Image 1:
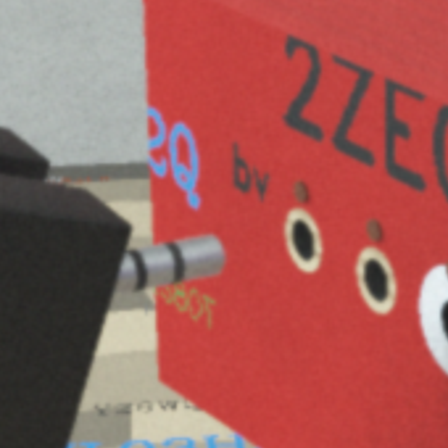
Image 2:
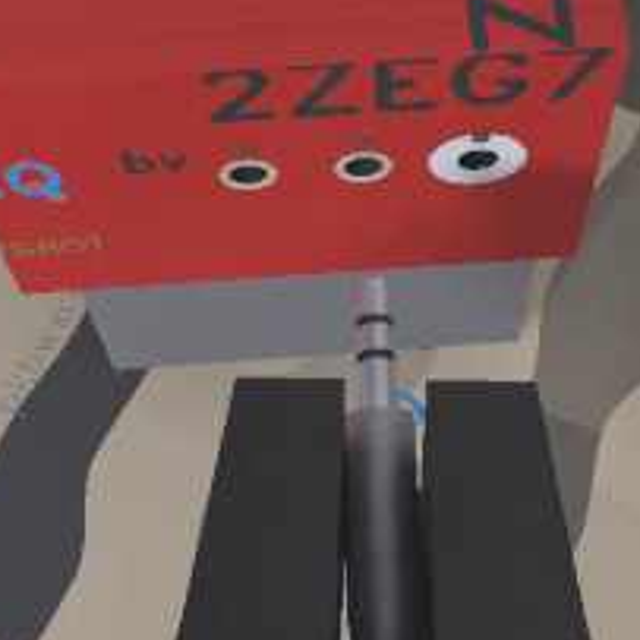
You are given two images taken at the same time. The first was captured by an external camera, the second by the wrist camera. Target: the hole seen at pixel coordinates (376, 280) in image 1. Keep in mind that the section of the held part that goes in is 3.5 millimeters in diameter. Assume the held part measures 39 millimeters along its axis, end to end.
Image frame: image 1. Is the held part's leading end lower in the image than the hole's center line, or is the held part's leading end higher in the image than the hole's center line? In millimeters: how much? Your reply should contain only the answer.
6 mm higher
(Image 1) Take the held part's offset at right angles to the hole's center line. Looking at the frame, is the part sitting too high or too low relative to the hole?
Too high
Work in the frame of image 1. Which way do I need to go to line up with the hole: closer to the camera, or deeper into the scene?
Deeper into the scene.
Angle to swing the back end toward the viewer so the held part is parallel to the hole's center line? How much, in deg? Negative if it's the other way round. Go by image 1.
1
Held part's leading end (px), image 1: (219, 253)
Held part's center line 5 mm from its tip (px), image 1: (166, 263)
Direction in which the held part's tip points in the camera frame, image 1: [0.81, -0.18, 0.56]
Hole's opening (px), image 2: (363, 166)
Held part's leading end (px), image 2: (372, 280)
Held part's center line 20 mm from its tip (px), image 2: (380, 484)
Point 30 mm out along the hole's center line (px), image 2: (384, 443)
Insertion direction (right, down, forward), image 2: [-0.08, -0.87, 0.49]
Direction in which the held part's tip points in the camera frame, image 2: [-0.05, -0.85, 0.52]
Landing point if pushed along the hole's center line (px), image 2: (361, 136)
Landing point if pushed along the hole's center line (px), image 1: (375, 215)
